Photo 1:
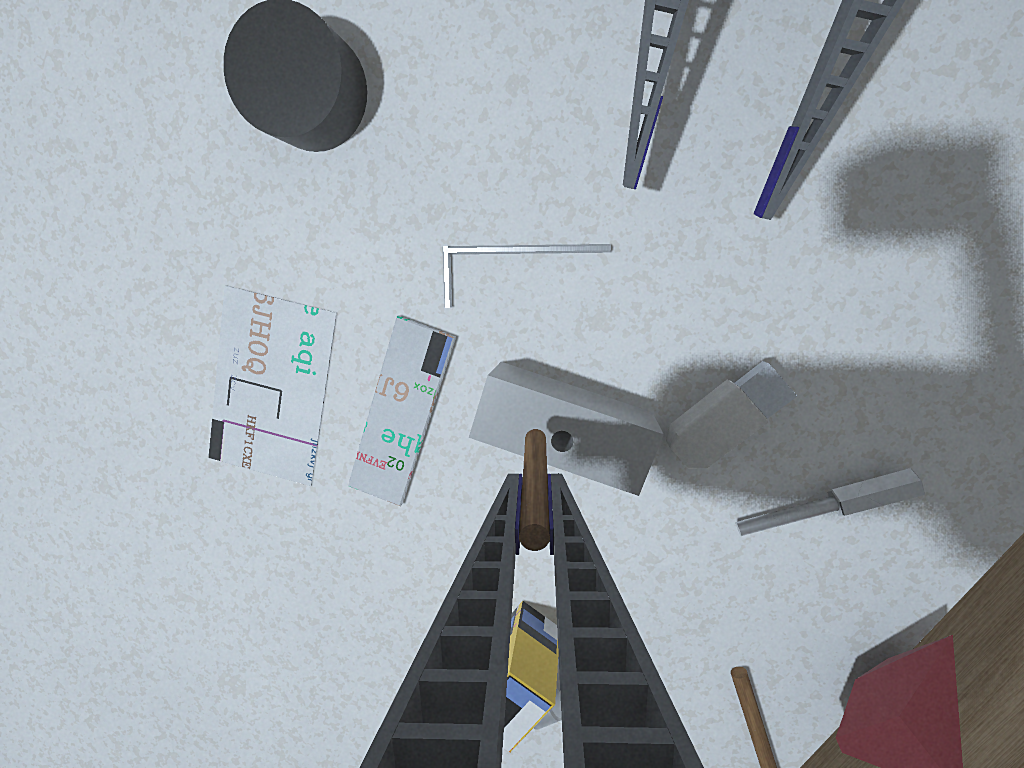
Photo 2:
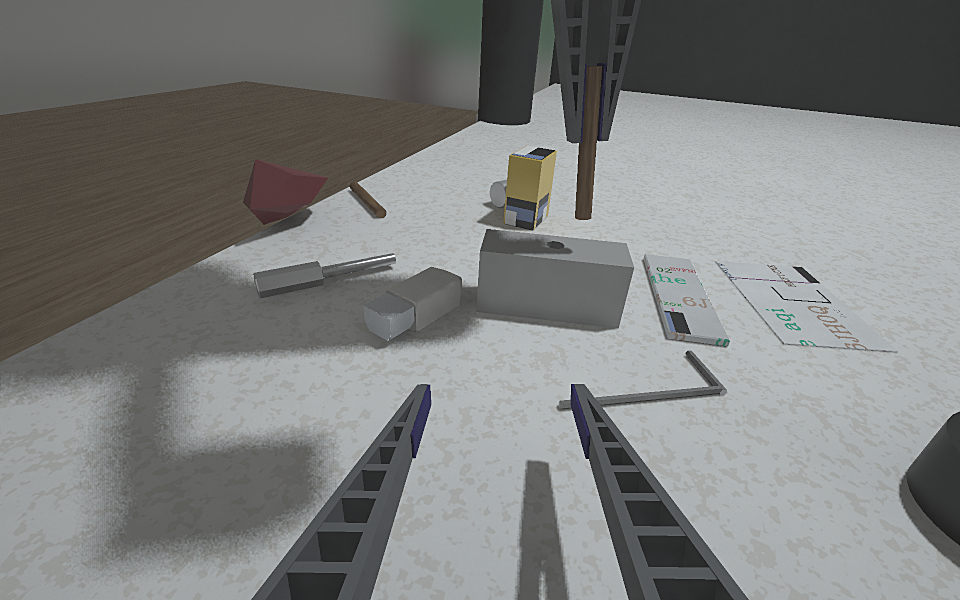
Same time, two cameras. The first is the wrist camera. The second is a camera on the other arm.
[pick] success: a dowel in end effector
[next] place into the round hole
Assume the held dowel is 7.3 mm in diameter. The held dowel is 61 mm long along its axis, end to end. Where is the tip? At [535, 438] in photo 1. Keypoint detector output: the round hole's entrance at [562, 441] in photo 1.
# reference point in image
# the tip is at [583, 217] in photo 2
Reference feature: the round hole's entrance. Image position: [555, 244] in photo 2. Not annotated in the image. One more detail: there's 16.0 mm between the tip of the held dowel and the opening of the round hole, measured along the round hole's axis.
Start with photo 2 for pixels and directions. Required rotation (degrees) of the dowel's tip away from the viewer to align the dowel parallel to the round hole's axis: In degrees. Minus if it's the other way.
+2.6
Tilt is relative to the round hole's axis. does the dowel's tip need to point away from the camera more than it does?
yes
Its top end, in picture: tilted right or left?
left
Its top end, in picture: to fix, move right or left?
right
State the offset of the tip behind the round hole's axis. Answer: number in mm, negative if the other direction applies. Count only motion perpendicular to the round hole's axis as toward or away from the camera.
-1.9
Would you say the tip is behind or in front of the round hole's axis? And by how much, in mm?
in front, 1.9 mm
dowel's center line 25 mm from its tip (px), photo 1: [535, 470]
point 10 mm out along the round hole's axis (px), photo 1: [561, 449]
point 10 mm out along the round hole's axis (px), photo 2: [558, 225]
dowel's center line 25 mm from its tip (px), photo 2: [586, 161]
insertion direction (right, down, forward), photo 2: [-0.06, 0.85, 0.53]
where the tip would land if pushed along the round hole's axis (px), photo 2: [577, 249]
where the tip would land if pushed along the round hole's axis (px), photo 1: [539, 425]
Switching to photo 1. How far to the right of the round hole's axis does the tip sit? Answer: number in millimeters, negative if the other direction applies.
-9.7
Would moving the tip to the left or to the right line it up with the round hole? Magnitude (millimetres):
right, 9.7 mm
